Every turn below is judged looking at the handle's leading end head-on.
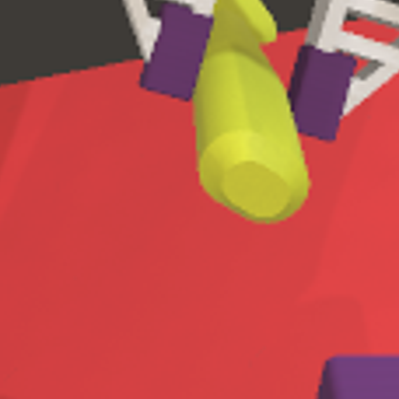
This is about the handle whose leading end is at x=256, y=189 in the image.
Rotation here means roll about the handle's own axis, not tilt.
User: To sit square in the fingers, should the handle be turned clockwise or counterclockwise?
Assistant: counterclockwise
